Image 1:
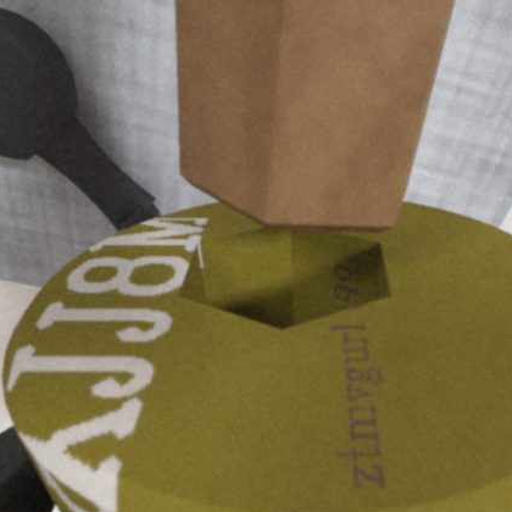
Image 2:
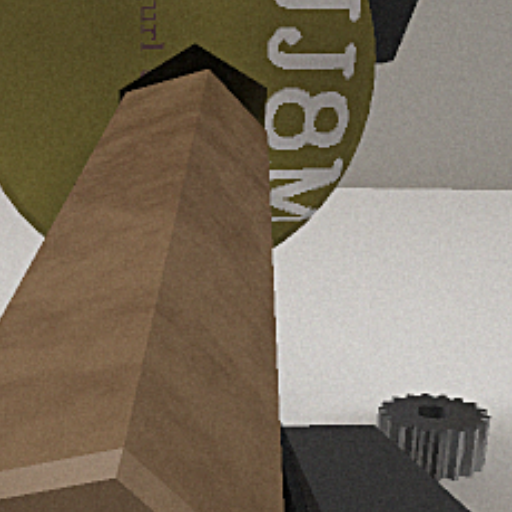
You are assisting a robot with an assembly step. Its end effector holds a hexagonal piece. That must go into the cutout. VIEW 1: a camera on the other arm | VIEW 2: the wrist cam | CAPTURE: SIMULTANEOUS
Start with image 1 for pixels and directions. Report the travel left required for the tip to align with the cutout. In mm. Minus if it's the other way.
+1.9
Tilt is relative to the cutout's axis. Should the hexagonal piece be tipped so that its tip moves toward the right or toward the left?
Its tip should move toward the right.
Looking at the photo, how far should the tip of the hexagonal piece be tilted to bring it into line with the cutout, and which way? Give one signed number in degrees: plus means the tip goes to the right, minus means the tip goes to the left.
8°
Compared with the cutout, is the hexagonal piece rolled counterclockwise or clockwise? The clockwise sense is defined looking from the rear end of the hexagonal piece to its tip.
clockwise
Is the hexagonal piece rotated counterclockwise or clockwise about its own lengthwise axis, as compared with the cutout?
clockwise
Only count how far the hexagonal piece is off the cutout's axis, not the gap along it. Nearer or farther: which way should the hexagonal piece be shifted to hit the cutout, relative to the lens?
Nearer
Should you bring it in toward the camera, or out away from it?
In toward the camera
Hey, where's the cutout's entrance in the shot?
[286, 267]
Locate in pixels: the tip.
[299, 191]
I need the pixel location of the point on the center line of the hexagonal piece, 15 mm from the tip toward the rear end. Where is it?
[318, 40]
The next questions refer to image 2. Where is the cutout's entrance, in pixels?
[192, 132]
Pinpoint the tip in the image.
[185, 152]
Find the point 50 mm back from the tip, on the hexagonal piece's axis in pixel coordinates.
[162, 250]
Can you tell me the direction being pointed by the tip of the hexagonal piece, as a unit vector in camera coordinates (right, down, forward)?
[0.12, -0.51, 0.85]
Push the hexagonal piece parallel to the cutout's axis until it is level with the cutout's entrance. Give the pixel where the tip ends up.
[181, 139]
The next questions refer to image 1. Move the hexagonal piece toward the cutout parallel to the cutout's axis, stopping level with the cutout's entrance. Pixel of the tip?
[301, 263]
